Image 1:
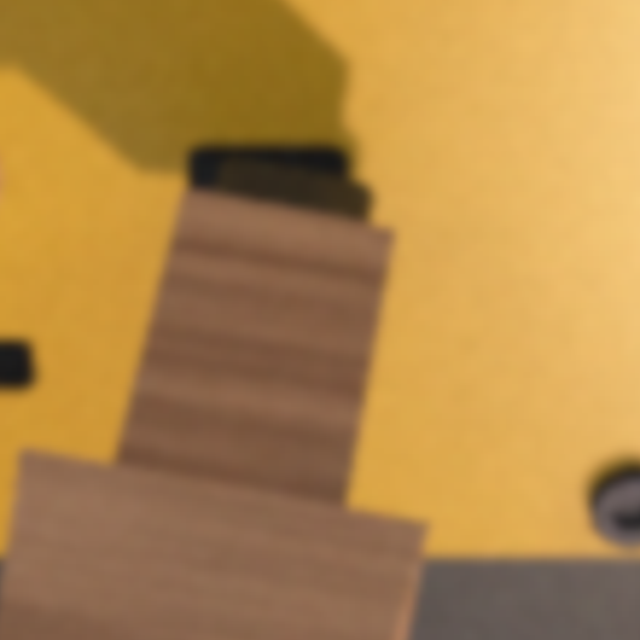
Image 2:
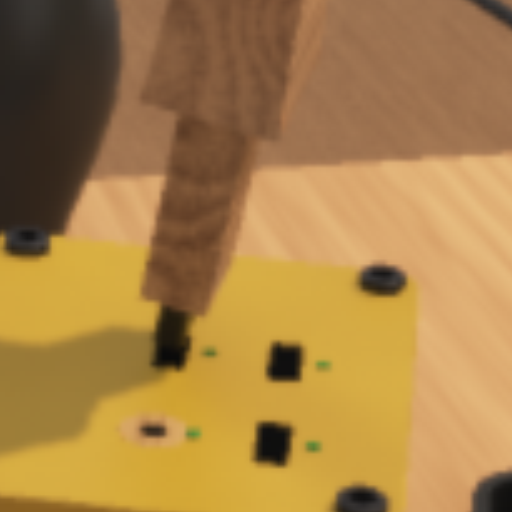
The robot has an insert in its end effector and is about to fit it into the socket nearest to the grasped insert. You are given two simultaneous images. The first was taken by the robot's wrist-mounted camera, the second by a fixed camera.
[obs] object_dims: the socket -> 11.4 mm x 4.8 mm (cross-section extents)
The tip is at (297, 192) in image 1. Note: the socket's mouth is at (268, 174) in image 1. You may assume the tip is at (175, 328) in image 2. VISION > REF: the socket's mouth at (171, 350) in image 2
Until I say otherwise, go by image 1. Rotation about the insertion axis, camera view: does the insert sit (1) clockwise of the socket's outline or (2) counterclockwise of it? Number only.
1
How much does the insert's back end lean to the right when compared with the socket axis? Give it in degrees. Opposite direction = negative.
-6
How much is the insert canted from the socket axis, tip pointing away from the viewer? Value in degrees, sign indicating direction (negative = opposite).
-8
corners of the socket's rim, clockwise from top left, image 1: (184, 143), (350, 143), (350, 204), (187, 204)
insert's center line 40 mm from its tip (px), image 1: (209, 599)
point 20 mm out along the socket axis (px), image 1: (260, 329)
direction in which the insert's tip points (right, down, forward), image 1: [0.12, -0.75, 0.65]
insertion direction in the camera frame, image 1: [0.00, -0.66, 0.75]
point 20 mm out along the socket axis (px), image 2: (181, 217)
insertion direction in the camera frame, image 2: [-0.07, 0.91, 0.42]
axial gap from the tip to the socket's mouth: 0.24 cm
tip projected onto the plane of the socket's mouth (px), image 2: (174, 343)
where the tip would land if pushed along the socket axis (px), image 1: (297, 175)
